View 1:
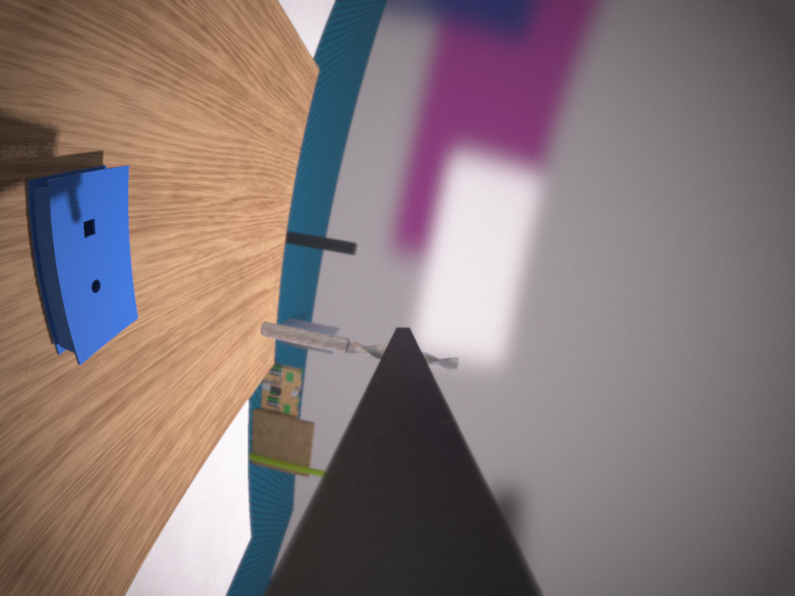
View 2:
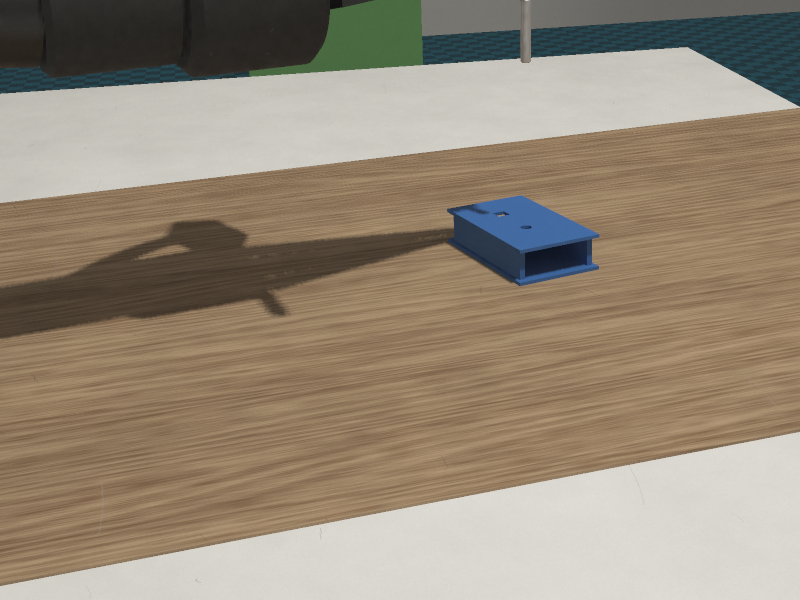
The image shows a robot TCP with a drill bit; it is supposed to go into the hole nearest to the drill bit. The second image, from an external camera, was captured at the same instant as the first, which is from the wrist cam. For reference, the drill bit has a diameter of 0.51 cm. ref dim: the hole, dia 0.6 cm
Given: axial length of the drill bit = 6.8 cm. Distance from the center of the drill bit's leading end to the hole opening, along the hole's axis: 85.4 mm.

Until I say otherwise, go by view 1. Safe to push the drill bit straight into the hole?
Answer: Yes. It's lined up and straight, so slide it straight in.

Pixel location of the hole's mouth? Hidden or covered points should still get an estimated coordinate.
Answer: (96, 286)

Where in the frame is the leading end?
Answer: (262, 328)

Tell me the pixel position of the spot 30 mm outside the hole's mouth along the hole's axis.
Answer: (141, 298)

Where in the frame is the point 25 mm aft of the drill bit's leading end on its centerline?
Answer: (331, 342)

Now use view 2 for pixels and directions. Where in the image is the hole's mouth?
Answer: (526, 227)

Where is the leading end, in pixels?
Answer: (525, 62)

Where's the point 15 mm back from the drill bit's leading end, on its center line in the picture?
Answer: (525, 31)

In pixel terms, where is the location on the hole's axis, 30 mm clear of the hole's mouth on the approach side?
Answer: (526, 171)

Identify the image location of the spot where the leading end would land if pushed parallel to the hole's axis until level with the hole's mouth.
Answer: (525, 227)

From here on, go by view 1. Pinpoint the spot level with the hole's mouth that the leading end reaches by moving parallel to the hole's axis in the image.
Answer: (95, 286)

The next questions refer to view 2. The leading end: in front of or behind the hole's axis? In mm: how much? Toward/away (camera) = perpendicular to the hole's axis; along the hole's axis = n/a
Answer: 0 mm
